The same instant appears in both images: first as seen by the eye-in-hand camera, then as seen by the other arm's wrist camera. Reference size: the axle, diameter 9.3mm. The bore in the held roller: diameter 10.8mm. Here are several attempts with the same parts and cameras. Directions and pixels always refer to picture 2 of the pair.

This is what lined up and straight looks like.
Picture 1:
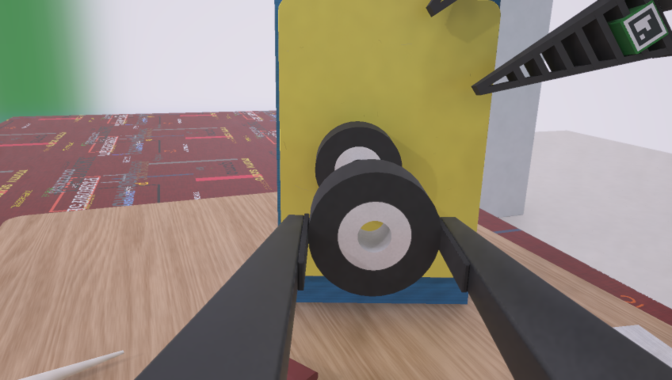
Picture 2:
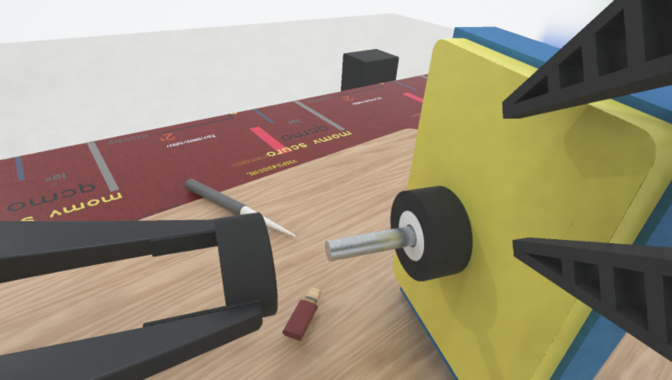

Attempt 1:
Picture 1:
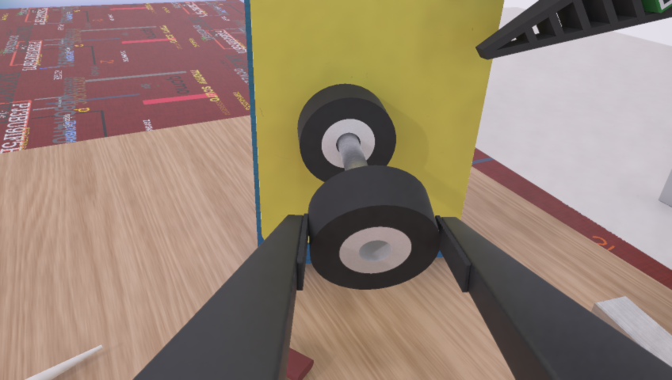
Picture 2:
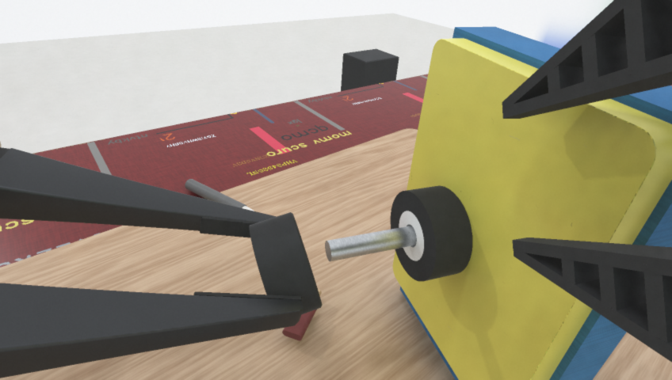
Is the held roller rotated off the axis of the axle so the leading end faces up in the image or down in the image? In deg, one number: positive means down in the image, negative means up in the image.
-8
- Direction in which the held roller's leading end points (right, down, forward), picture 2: [0.94, -0.30, 0.14]

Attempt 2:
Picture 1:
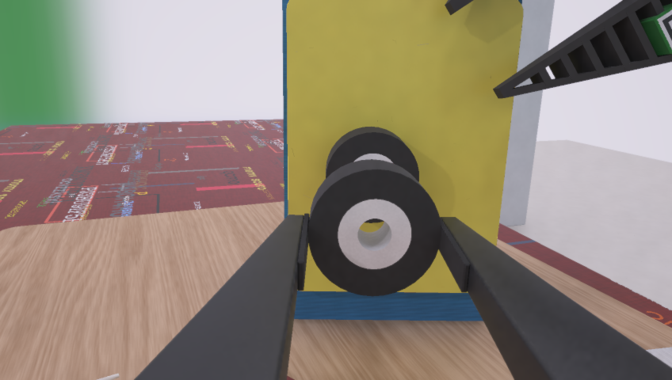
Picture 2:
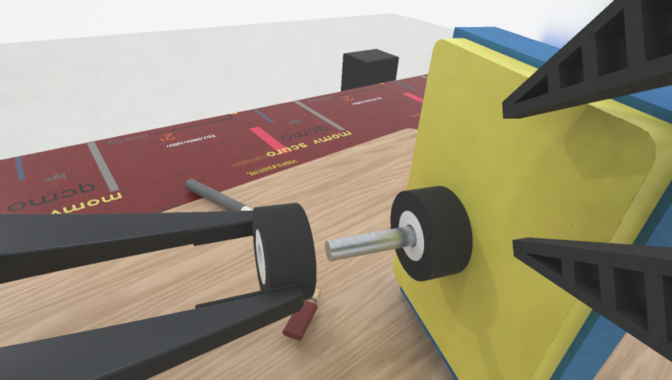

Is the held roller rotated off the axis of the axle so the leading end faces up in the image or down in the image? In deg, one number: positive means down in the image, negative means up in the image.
+1
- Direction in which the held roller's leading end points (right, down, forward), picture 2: [0.94, -0.10, 0.32]

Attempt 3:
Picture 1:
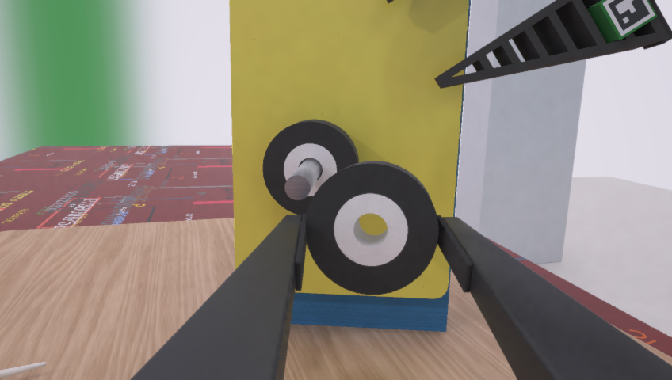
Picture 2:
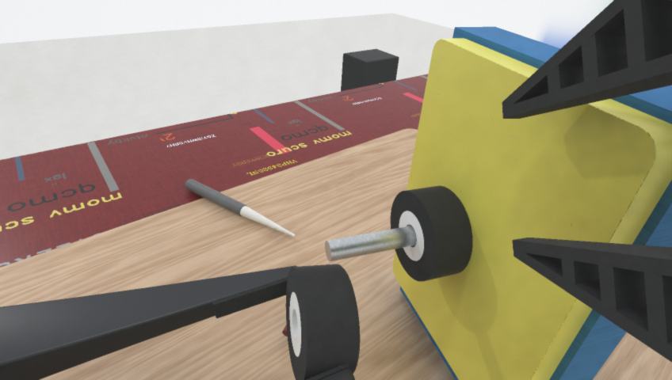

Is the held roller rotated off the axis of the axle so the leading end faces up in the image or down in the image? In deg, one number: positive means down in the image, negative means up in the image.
+7
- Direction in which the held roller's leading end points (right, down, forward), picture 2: [0.96, -0.01, 0.28]
